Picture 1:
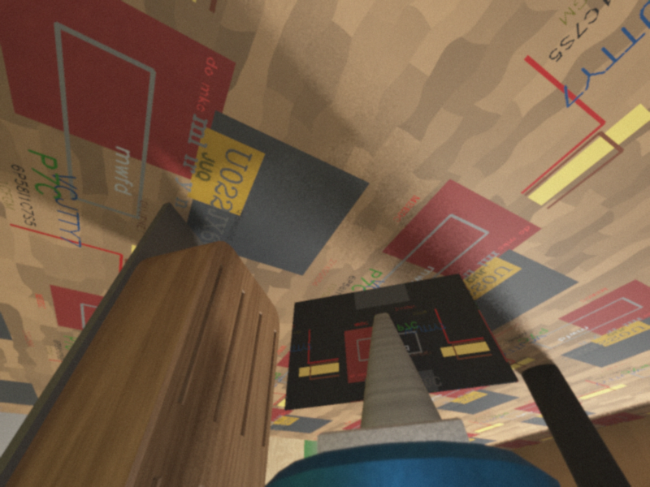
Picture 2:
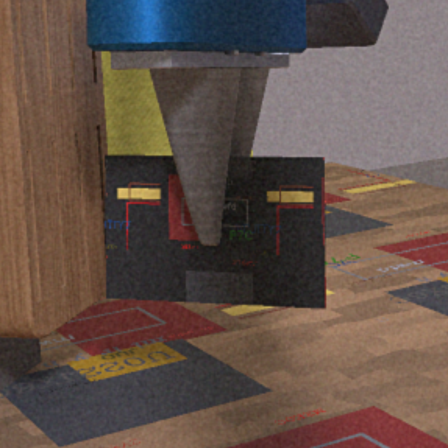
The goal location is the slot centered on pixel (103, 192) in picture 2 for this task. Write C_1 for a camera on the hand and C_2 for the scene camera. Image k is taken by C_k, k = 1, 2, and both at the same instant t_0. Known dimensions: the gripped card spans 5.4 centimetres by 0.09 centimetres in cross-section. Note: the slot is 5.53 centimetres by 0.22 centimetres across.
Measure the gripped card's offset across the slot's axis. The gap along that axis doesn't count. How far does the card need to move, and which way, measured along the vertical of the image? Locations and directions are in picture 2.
13 mm toward the top
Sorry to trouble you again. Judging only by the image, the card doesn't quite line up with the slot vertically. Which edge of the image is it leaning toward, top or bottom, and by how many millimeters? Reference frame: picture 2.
Bottom, 13 mm
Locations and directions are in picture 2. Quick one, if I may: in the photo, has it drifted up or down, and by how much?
Down, 13 mm
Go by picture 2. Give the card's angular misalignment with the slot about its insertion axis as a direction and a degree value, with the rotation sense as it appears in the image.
clockwise 6.2 deg
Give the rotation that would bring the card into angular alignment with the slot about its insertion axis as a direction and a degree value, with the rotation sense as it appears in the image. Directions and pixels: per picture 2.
anticlockwise 6.2 deg
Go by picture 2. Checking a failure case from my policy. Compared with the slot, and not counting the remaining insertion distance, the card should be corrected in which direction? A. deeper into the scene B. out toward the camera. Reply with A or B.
A
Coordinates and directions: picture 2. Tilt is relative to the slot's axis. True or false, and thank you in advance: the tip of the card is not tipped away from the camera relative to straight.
False
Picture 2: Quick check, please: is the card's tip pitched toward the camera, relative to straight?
No
